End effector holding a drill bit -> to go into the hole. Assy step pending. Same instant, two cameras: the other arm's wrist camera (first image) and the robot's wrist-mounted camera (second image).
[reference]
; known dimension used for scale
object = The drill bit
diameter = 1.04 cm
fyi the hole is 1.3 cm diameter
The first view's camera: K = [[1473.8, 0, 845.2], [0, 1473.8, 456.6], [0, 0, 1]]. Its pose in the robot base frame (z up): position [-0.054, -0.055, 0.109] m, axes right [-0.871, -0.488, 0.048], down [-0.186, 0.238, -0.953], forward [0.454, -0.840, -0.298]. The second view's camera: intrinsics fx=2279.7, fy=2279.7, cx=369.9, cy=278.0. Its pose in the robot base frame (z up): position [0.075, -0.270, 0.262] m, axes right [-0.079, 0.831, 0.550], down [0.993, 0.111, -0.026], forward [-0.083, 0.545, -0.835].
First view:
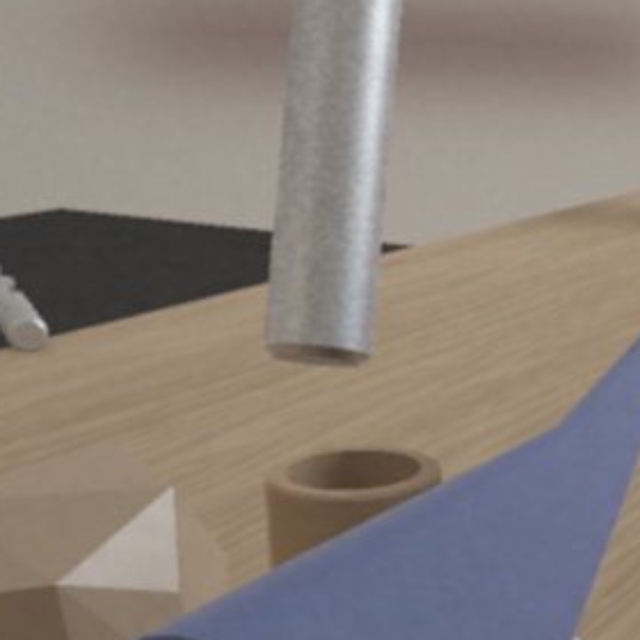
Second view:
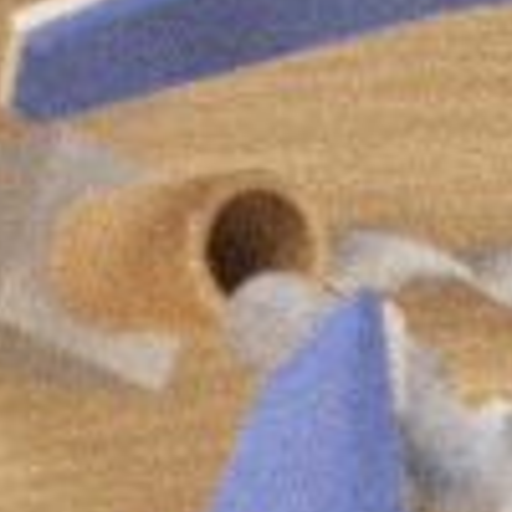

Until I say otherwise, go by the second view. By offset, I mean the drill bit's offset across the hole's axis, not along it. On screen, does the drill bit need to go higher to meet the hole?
Yes

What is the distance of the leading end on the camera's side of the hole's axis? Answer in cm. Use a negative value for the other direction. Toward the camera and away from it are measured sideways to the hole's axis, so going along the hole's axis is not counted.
0.44

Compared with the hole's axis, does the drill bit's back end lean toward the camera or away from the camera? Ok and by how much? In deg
20.3° toward
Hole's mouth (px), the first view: (353, 469)
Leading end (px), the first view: (317, 361)
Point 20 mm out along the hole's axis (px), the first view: (342, 268)
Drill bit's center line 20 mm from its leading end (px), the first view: (334, 166)
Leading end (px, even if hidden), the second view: (273, 325)
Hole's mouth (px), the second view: (260, 251)
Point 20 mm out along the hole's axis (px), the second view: (369, 243)
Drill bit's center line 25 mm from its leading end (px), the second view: (328, 360)
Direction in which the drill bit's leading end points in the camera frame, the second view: [-0.23, -0.10, 0.97]
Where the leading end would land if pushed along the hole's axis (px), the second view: (226, 326)
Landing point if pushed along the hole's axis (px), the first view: (322, 446)

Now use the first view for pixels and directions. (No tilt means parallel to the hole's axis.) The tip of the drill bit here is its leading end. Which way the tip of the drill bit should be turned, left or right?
It should be turned to the right.

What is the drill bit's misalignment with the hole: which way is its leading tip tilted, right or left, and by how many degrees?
Left, 7.7 degrees

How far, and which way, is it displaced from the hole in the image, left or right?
2.9 mm left

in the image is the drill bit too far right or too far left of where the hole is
too far left
